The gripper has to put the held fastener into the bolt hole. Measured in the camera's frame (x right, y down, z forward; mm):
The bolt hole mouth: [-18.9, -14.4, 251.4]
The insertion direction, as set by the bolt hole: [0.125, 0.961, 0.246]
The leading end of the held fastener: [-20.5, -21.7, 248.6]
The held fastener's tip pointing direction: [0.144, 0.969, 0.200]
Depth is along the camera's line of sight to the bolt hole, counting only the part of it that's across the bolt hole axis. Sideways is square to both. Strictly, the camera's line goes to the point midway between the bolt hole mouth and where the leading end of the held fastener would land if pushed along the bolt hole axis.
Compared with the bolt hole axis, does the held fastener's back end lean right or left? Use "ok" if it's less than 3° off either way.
ok
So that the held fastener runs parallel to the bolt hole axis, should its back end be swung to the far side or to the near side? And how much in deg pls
near side, 3°
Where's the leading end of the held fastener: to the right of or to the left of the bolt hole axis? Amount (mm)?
left, 0.7 mm
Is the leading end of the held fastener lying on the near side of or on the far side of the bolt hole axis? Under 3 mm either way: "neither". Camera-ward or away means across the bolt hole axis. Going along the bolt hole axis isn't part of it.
neither
